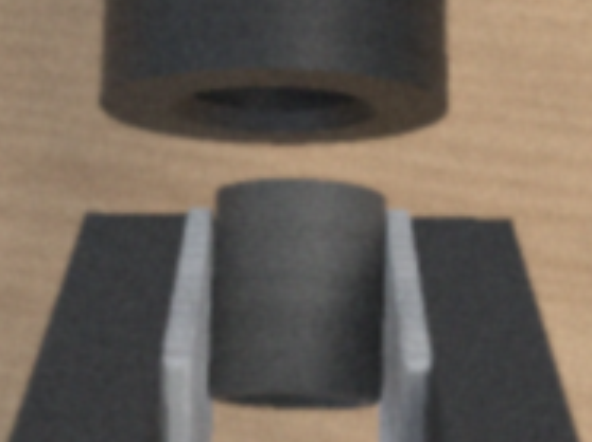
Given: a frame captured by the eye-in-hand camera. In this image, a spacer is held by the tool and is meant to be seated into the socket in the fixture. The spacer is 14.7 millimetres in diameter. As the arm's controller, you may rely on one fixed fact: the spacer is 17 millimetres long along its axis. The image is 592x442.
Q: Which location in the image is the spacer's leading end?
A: [301, 197]
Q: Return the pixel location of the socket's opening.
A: [274, 110]
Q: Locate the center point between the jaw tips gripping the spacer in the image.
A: [297, 323]
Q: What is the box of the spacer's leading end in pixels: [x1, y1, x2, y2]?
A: [215, 177, 386, 215]
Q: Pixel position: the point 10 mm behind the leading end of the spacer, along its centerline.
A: [296, 314]
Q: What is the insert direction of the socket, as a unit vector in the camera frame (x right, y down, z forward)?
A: [0.01, -0.97, 0.25]
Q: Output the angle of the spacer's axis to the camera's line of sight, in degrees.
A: 78
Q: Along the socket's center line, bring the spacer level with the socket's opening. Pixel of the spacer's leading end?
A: [302, 91]
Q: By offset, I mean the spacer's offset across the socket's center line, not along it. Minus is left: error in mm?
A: 2.5 mm
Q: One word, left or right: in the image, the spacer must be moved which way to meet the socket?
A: left
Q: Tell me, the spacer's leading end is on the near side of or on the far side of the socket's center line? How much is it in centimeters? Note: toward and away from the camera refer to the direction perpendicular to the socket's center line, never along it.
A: 0.78 cm to the near side
